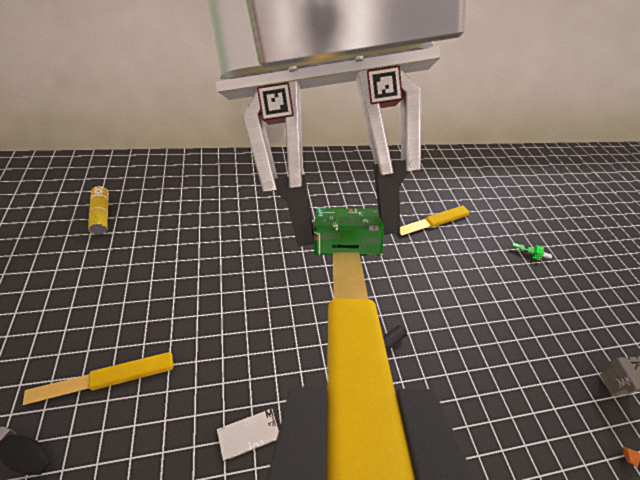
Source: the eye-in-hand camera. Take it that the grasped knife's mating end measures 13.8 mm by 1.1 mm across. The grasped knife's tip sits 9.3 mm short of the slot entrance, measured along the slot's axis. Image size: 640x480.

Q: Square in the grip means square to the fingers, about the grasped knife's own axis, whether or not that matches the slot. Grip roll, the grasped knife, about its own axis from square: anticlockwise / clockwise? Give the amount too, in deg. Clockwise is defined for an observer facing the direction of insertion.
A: 0°
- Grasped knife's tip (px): x=346, y=253
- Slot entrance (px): x=345, y=246
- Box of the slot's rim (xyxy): [331, 244, 358, 248]
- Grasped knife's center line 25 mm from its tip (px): x=348, y=273
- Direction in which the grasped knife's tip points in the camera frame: [0.02, -0.35, 0.94]
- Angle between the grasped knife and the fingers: 0°
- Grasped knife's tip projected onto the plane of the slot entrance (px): x=345, y=246
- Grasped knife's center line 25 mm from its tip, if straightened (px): x=348, y=273
